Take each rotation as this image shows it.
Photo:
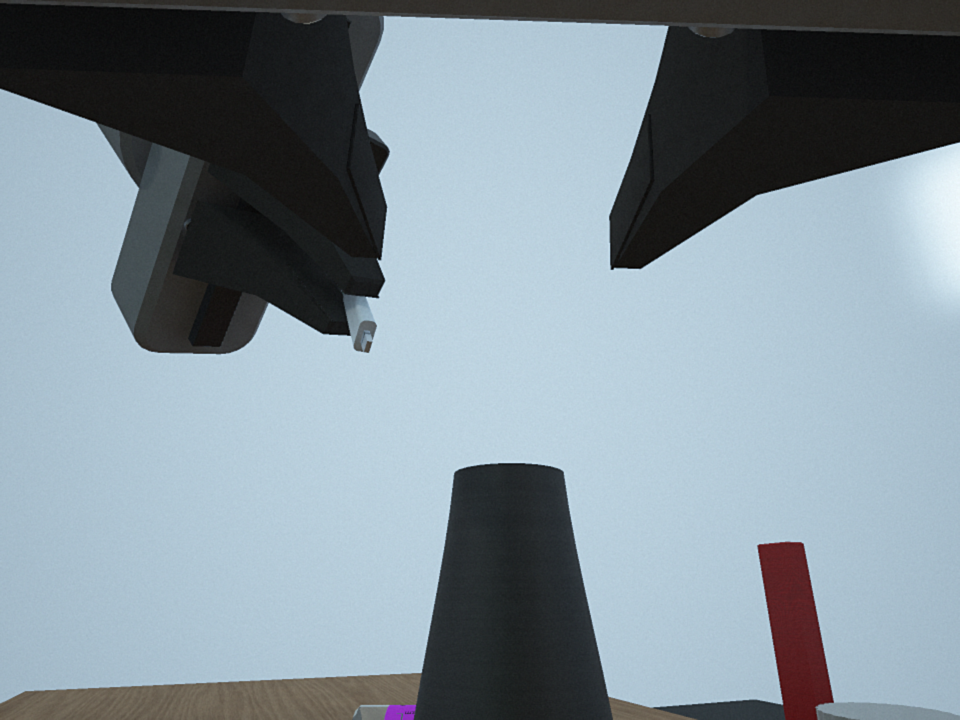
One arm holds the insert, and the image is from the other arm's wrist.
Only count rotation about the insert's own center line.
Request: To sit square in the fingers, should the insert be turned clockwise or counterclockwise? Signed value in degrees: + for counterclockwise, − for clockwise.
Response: -10
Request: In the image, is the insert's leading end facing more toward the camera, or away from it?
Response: toward
